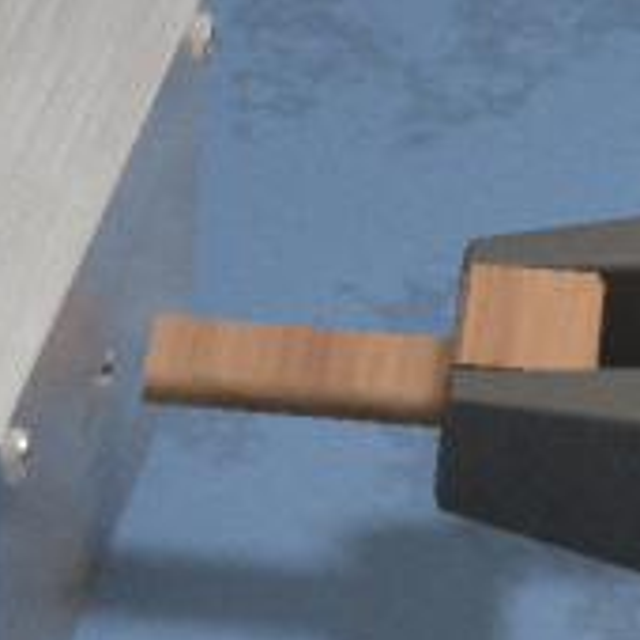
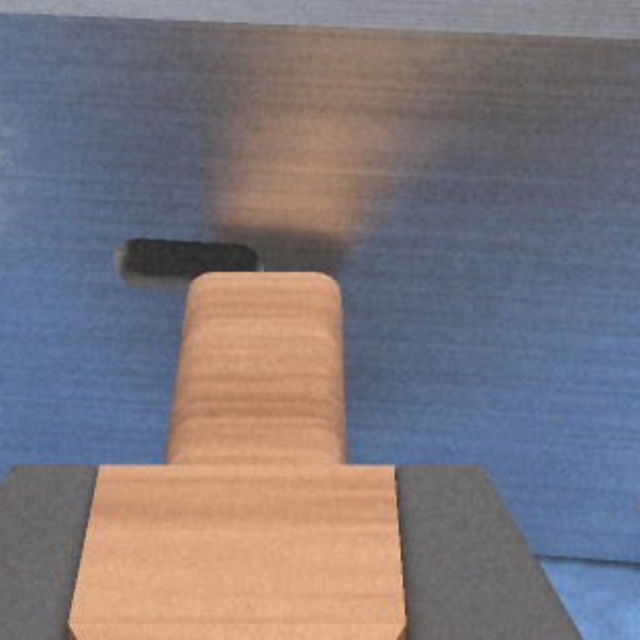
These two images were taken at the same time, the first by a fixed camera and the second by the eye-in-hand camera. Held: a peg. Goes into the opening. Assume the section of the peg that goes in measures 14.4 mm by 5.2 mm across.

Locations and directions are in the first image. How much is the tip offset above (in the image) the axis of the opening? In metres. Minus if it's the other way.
0.0046

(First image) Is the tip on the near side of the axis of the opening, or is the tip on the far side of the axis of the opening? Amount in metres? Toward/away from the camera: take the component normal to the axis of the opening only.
0.0065 m to the far side

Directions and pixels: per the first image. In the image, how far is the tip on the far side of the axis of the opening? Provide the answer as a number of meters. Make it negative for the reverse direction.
0.0065

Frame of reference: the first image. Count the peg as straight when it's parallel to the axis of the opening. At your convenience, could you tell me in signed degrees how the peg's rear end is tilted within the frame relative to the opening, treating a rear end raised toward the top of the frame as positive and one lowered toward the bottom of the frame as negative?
+4°

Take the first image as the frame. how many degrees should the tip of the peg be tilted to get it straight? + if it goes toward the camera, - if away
-5°

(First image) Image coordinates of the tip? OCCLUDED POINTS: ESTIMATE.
(150, 358)

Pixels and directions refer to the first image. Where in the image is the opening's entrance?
(98, 390)

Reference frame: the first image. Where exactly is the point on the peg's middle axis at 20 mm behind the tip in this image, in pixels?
(318, 372)

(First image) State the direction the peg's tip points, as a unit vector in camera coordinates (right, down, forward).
[-0.97, -0.12, 0.22]

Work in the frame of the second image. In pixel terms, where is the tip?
(264, 296)

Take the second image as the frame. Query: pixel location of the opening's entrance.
(188, 265)

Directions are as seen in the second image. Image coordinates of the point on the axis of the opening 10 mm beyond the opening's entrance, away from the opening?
(167, 325)

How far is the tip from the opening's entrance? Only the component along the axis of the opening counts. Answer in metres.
0.0043 m

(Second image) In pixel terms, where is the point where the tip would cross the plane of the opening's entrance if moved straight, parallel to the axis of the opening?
(270, 271)

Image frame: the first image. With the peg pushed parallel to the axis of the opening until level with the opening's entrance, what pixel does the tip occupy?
(115, 353)

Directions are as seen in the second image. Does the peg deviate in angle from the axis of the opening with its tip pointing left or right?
left

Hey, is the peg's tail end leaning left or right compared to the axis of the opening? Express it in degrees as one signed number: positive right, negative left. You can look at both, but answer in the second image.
6
